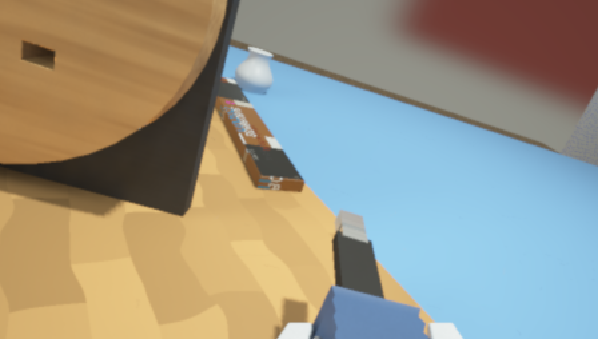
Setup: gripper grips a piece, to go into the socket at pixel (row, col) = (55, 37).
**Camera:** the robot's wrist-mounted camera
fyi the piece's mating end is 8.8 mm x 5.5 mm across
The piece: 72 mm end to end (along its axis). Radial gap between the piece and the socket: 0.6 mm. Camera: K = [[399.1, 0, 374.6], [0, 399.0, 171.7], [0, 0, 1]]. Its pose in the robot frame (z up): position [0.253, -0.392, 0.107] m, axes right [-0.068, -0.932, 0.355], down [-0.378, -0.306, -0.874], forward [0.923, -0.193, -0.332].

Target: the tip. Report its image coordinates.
(348, 218)
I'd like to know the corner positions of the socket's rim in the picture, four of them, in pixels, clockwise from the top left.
(22, 40), (55, 51), (53, 70), (20, 59)
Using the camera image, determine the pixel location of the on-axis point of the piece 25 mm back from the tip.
(354, 260)
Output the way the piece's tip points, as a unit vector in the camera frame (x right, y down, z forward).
[-0.14, -0.41, 0.90]
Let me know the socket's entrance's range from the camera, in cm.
17.9 cm
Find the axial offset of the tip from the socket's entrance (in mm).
18
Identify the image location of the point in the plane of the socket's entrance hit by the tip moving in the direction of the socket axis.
(348, 196)
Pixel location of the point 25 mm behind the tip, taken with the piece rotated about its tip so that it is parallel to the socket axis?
(349, 258)
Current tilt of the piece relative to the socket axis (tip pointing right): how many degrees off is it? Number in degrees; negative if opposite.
-4
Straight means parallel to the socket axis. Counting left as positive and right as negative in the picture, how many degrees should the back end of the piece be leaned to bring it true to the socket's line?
4°
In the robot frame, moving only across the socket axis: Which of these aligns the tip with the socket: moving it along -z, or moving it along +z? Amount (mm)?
16 mm +z
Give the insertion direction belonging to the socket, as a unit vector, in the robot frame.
[1.00, 0.00, 0.00]
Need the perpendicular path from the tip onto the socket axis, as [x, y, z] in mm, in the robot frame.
[0.0, 115.4, 15.6]
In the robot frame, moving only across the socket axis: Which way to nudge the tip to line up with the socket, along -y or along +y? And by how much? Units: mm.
115 mm +y
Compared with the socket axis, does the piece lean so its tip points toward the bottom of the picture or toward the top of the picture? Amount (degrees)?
2° up
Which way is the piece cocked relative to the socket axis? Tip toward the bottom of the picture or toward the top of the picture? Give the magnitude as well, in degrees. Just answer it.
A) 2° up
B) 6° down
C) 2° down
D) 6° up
A
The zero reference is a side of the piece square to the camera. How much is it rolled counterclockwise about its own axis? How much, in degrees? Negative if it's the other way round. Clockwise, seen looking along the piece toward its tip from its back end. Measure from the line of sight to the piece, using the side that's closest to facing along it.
-30
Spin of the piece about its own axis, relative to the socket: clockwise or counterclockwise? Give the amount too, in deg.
3° clockwise
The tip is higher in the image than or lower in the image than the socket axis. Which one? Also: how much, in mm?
56 mm lower
